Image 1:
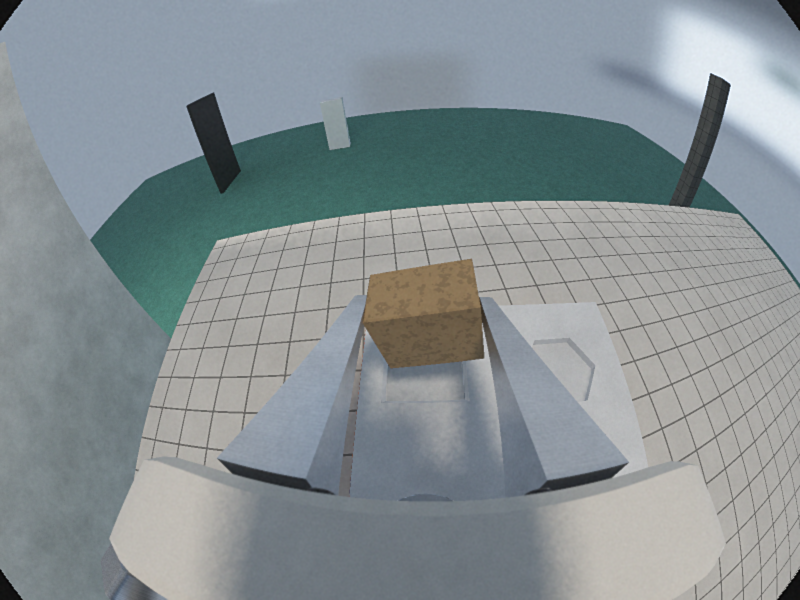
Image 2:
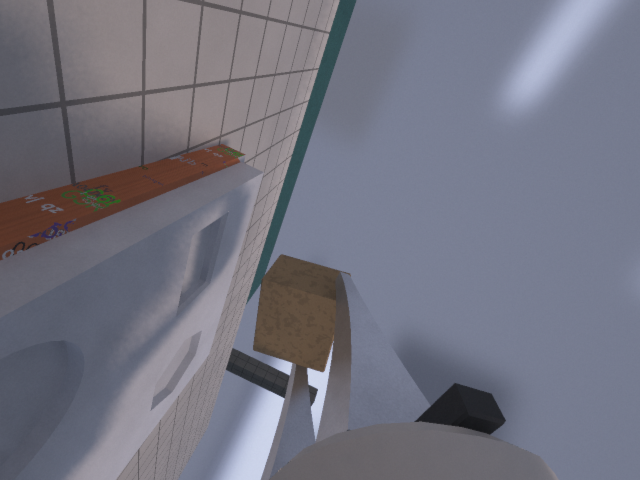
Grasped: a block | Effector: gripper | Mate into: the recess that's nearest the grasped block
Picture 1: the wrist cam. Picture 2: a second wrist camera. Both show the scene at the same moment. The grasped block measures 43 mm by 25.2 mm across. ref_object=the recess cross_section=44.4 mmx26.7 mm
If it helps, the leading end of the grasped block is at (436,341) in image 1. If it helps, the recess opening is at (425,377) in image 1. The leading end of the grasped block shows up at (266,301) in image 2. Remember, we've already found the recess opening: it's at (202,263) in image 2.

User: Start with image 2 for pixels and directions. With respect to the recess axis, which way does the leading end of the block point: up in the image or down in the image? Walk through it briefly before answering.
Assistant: Leading end at (266,301)
30 mm back along its center line: (323,318)
If it were straight, that would be at (320,327)
The difference has a component of 9.1 px up in the image
At about 2.06 px/mm, that's 9.1 / 2.06 = 4.4 mm
Its back end leans asin(4.4 / 30) = 8° that way, so its leading end points down in the image
Answer: down

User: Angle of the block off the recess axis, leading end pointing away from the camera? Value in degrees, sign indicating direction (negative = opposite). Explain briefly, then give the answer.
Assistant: If it were straight, the block would be seen about 84° from end-on
It's seen about 77° from end-on
Its back end leans 84 - 77 = 7° towards the camera, so its leading end points away from the camera
Answer: +7

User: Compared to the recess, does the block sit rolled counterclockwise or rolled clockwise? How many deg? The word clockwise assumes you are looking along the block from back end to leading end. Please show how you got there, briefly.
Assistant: Across its leading end, its midline runs from (261,332) to (271,266)
Matched to the recess, that would run from (262,331) to (271,266)
So it's rolled about 1° clockwise
Answer: clockwise, 1 deg

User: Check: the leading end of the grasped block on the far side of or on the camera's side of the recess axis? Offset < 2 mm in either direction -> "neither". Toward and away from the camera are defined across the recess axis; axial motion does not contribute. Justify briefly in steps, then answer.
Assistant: Image 2: leading end at (266,301), recess at (202,263)
Image 1: leading end at (436,341), recess at (425,377)
Let g be the gap along the axis, d the offset away from image 2's camera, and s the offset downward in image 2
s ≈ 3.1 mm
In image 2 it looks 35.5 mm out along the axis: 0.95 g + 0.32 d = 35.5
In image 1 it looks 5.7 mm across the axis (right is positive): 0.66 d + 0.75 s = 5.7
Solving: g = 35.6 mm, d = 5.1 mm
Answer: far side
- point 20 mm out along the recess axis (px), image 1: (424,361)
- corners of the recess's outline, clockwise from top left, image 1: (387,358), (462,356), (465,398), (384,399)
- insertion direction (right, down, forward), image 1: [0.08, 0.65, 0.76]
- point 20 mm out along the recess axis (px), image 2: (239,281)
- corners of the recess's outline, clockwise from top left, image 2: (194,237), (225,216), (208,283), (179,311)
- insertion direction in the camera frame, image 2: [-0.90, -0.43, 0.02]
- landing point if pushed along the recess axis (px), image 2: (202,270)
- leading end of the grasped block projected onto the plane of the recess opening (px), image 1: (434,374)

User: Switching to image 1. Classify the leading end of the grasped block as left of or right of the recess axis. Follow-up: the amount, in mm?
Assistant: right, 5.7 mm
